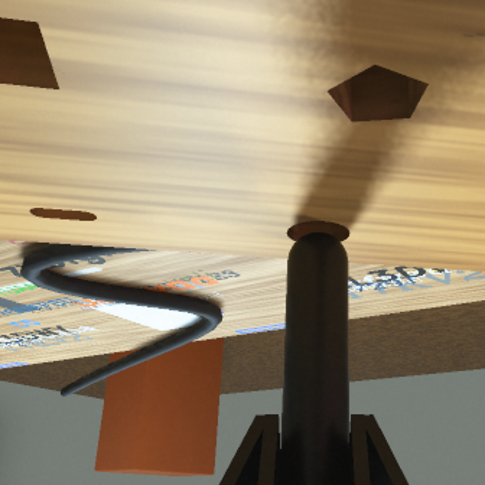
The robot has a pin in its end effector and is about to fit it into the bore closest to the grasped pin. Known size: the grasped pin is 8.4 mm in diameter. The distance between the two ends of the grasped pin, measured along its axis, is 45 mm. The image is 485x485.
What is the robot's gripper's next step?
It's lined up and straight, so guide it straight in.
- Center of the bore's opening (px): (318, 233)
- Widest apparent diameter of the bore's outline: 63 px
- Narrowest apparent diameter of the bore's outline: 24 px
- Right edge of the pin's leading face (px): (332, 235)
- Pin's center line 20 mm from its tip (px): (316, 379)
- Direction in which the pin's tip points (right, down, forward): [0.00, -0.91, 0.41]
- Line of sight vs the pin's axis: 67 deg
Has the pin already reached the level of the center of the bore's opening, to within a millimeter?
Yes
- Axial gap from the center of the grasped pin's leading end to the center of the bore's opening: 0 mm
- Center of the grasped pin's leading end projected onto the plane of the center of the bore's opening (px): (318, 233)
